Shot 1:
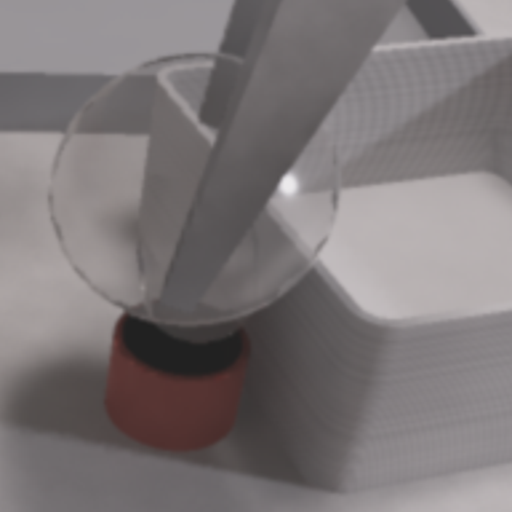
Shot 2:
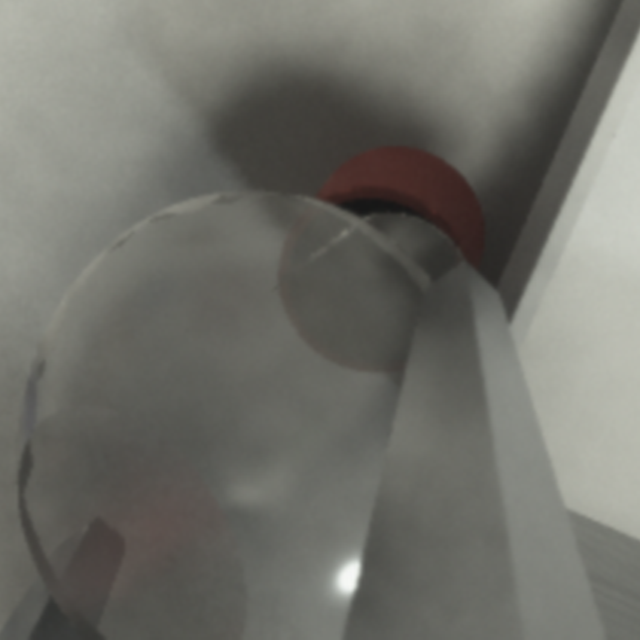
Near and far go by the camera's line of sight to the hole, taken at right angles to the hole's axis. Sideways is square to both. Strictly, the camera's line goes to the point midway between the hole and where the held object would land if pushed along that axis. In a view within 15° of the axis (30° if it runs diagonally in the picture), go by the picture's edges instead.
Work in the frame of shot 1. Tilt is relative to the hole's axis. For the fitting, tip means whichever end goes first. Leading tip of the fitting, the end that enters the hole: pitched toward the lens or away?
Away

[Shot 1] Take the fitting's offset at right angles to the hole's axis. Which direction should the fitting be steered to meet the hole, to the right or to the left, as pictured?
It should be steered to the left.

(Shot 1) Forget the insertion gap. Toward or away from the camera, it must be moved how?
Toward the camera

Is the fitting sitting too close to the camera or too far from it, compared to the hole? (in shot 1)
Too far

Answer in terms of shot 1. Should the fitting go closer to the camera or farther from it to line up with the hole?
Closer

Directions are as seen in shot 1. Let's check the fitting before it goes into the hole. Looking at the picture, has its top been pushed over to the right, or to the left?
Left
